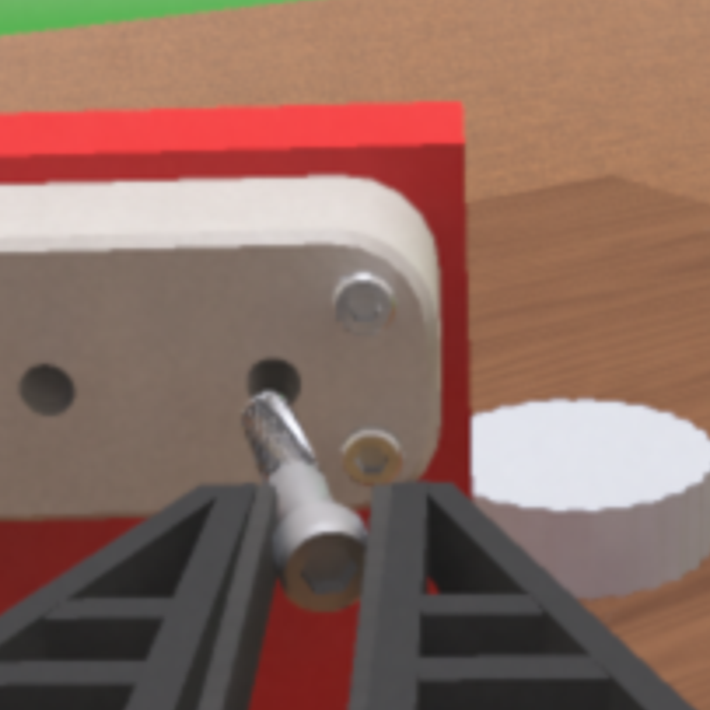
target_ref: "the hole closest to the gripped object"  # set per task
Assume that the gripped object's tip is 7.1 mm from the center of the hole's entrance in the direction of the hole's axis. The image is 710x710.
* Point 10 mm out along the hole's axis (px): [261, 432]
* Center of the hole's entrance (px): [273, 384]

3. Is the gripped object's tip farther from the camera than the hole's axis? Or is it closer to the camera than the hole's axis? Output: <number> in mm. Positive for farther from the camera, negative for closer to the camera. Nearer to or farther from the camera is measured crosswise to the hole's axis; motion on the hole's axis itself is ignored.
-0.1
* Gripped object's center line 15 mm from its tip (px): [300, 499]
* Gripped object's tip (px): [267, 417]
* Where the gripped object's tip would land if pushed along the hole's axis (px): [275, 383]
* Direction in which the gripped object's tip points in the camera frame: [-0.25, -0.40, 0.88]
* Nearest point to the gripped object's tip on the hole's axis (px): [265, 417]

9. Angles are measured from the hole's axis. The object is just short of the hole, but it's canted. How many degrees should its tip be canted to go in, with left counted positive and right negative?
-13°
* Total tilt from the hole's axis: 14°
